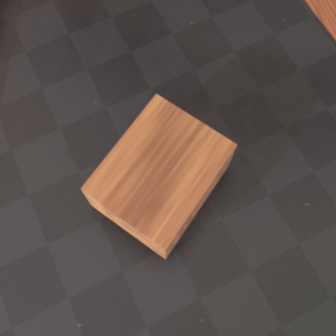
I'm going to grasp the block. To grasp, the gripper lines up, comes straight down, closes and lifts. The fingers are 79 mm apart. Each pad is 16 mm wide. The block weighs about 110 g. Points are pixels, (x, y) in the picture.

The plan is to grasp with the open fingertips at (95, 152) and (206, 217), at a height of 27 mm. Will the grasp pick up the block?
Yes
